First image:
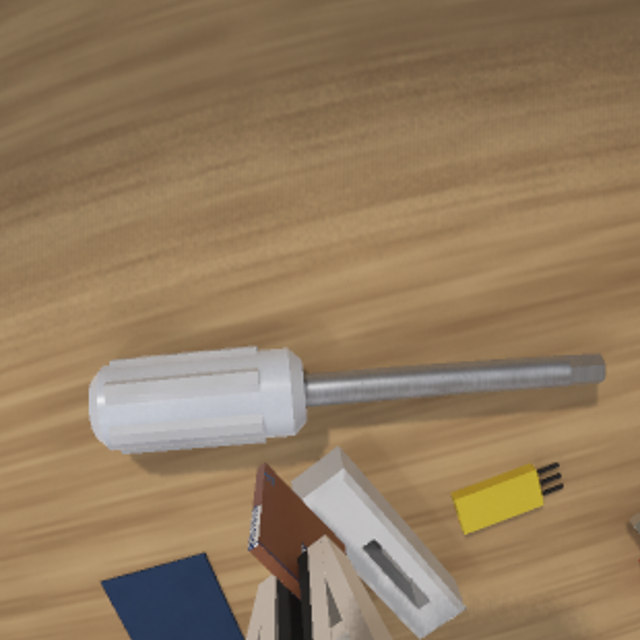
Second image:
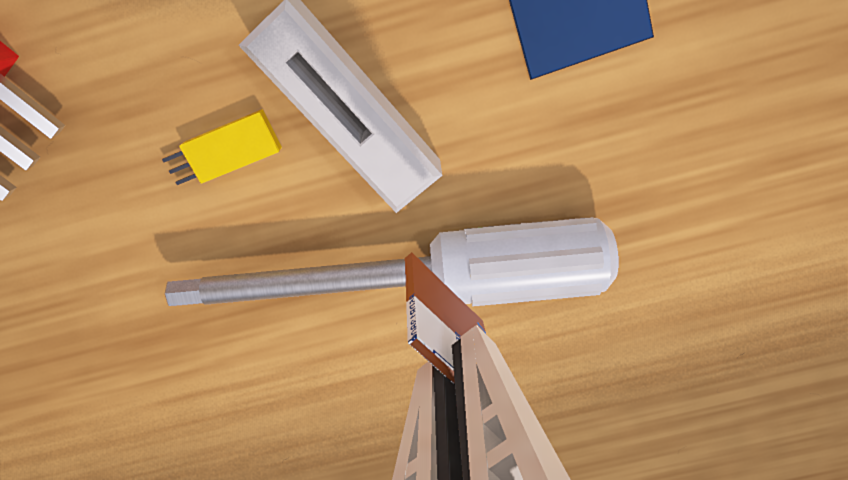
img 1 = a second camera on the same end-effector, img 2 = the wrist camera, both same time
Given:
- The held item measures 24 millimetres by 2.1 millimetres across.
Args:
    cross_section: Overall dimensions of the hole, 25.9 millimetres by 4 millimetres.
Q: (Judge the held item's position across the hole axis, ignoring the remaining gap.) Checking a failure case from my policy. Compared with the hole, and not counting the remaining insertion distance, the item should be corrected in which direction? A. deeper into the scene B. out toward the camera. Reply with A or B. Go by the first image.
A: A
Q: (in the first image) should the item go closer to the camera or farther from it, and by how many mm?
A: farther from the camera, 41.4 mm
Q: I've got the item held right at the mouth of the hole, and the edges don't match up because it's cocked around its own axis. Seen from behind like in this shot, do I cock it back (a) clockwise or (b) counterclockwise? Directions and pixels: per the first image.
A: a
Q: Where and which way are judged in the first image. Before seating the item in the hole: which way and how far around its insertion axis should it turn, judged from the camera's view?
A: clockwise 2°
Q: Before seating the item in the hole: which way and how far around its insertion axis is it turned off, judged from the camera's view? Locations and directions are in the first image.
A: counterclockwise 2°
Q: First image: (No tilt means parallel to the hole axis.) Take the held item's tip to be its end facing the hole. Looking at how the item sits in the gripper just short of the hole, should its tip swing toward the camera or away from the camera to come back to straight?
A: Its tip should swing 2° toward the camera.
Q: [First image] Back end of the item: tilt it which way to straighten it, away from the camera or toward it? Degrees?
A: Away from the camera, 2°
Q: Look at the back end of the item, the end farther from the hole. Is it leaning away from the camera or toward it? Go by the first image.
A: Toward it
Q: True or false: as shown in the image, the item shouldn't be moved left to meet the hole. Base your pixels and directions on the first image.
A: True
